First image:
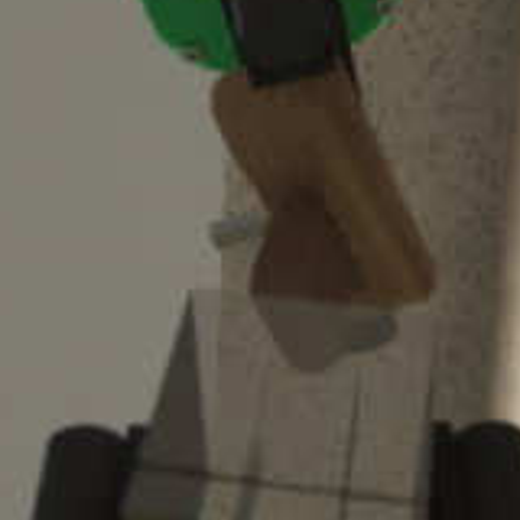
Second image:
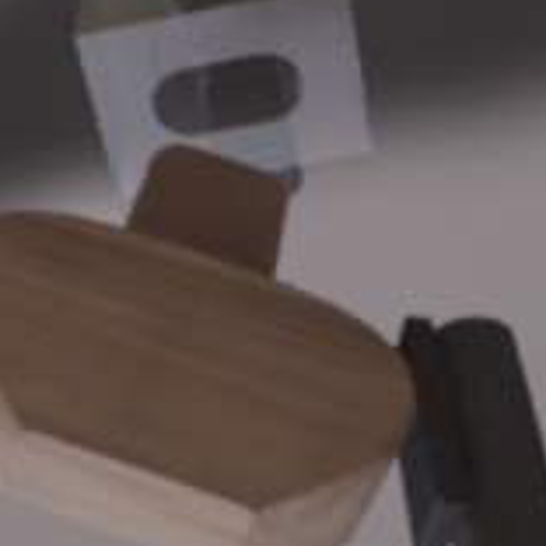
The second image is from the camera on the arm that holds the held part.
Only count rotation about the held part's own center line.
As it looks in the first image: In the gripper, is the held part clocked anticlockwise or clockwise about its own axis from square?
Anticlockwise
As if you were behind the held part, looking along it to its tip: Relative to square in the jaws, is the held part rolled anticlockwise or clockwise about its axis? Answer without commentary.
Clockwise
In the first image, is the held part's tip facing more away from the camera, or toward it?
Toward
